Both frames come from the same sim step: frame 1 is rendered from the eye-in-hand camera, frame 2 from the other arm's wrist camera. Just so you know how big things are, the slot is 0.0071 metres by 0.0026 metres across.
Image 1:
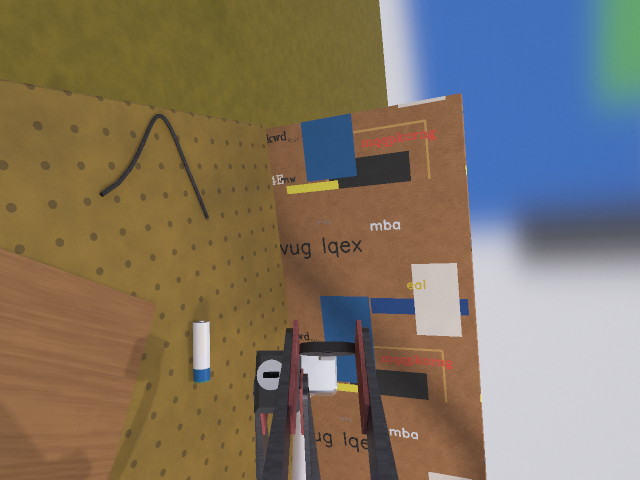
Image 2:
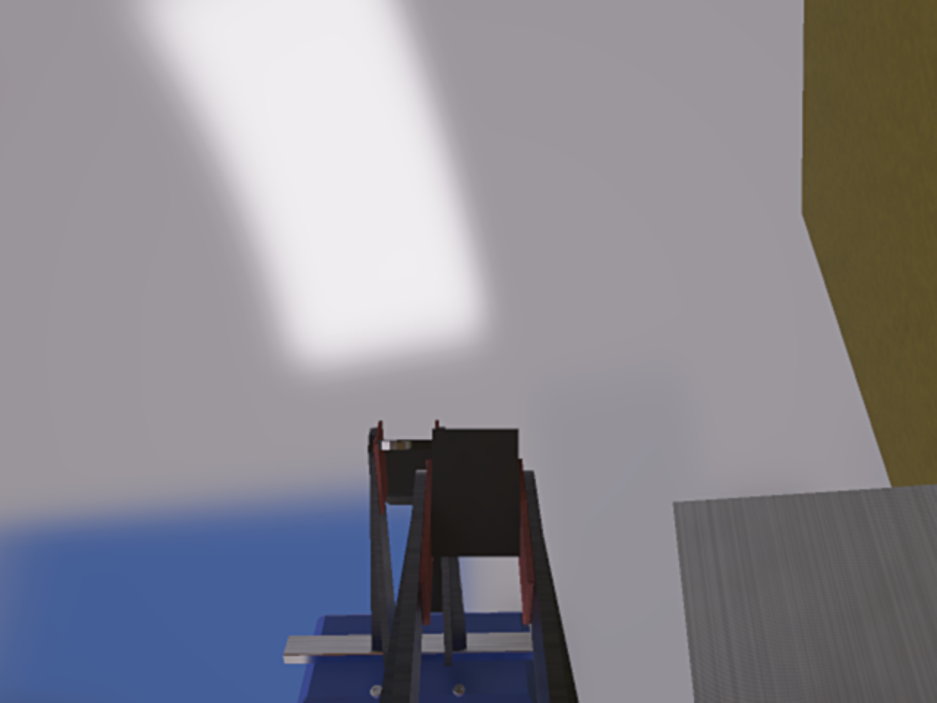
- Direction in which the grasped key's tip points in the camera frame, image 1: [0.00, 0.34, 0.94]
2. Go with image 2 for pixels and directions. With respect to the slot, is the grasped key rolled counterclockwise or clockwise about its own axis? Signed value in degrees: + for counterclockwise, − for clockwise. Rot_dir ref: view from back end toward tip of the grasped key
0
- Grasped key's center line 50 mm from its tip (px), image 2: [408, 444]
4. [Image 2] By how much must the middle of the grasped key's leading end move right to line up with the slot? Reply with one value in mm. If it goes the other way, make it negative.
+24.2
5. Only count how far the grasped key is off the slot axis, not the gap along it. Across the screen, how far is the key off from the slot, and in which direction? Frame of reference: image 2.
24.2 mm to the left
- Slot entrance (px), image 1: [271, 374]
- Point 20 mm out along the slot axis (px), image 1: [265, 372]
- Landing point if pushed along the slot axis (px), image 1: [326, 358]
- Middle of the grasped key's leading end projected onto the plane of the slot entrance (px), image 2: [391, 445]
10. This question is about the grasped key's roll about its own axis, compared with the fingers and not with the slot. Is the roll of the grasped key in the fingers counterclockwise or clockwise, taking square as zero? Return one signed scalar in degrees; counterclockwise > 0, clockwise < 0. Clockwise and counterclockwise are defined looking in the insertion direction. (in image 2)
0
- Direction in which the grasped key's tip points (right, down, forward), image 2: [0.01, -0.14, -0.99]
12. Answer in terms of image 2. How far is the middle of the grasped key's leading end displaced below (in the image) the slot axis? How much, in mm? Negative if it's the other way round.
-6.5
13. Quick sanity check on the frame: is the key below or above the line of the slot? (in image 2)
Above
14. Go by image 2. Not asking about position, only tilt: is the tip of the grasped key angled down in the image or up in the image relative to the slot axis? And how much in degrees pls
0°
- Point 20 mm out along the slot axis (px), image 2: [478, 466]
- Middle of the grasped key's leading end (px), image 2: [393, 445]
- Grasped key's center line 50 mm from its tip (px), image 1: [327, 346]
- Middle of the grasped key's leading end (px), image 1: [326, 358]
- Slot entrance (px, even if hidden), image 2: [480, 469]
